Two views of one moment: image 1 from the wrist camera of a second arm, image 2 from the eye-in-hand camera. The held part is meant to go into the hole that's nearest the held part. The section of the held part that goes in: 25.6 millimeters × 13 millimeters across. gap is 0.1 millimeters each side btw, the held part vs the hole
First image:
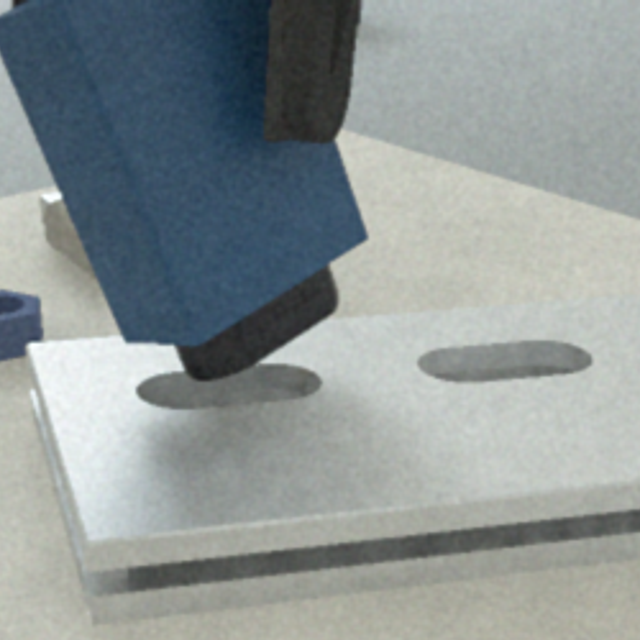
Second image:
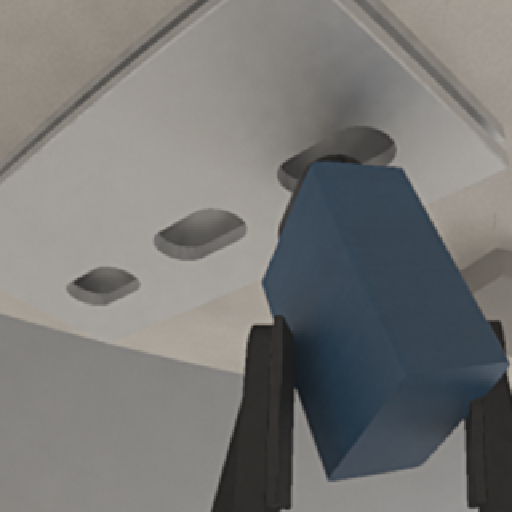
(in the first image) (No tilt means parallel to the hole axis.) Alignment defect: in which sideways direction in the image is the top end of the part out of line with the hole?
Left

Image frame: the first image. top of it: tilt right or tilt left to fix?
right

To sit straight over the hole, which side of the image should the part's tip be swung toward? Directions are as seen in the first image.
Left

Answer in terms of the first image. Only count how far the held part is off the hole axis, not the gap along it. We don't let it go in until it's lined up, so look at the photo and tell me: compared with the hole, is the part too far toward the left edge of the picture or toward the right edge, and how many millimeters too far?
Toward the right edge, 5 mm

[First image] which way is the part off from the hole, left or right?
right

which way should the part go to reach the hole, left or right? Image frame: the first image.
left

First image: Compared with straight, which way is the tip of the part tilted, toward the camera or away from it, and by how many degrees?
Toward the camera, 4°

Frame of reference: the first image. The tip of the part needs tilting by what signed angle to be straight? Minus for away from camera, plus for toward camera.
-4°

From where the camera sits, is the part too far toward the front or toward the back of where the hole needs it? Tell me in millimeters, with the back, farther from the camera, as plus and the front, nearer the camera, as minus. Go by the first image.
+3 mm
